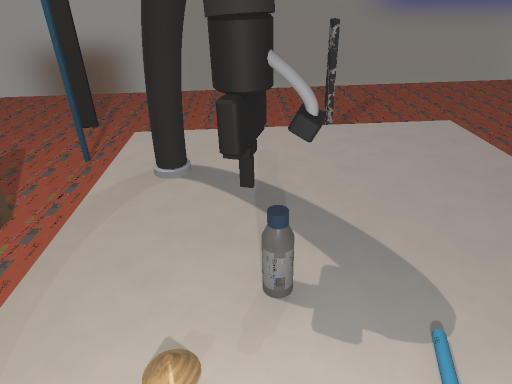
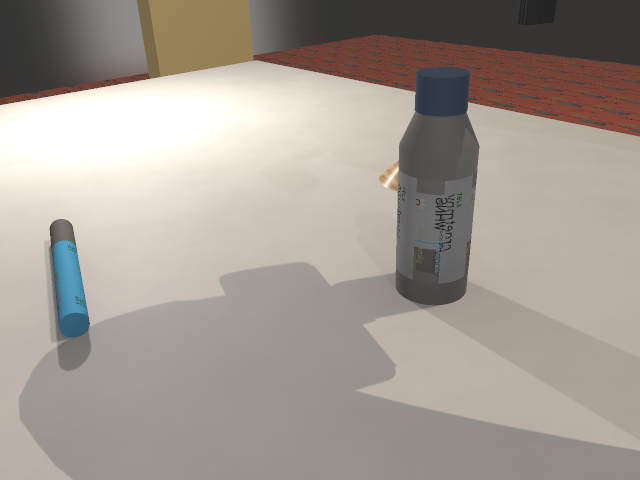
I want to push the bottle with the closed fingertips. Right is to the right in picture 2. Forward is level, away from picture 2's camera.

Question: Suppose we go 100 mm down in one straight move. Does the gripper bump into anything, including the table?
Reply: No
